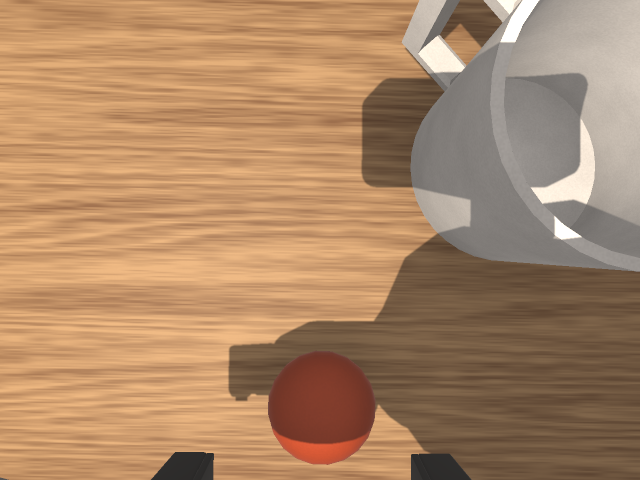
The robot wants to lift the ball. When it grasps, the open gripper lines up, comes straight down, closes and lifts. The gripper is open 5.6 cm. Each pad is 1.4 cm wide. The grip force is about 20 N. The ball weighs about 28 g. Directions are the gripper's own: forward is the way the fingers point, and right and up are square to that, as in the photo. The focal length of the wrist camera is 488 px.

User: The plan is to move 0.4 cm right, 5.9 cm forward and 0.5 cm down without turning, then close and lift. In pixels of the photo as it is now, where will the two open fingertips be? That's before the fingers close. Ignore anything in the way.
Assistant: [252, 420] and [390, 421]

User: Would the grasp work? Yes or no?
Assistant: Yes
